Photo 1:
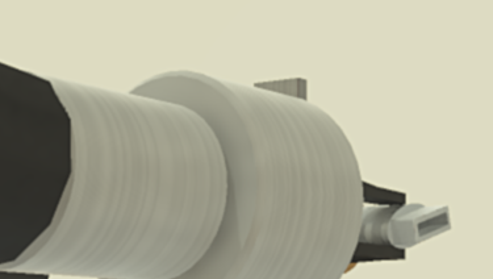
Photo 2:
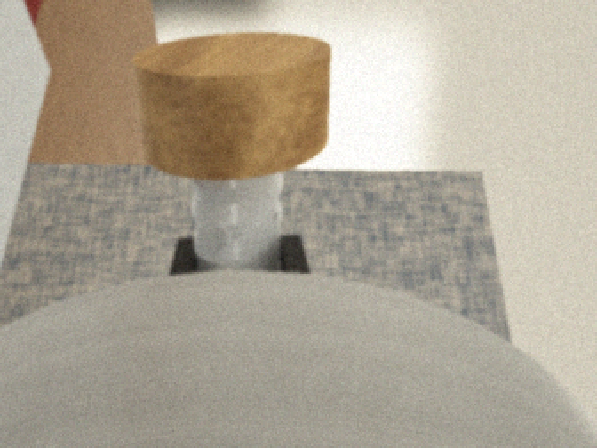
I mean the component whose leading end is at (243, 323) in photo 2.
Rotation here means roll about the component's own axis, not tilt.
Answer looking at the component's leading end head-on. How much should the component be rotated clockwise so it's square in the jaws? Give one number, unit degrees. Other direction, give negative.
16

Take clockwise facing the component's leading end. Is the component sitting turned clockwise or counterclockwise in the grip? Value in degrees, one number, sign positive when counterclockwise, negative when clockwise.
16
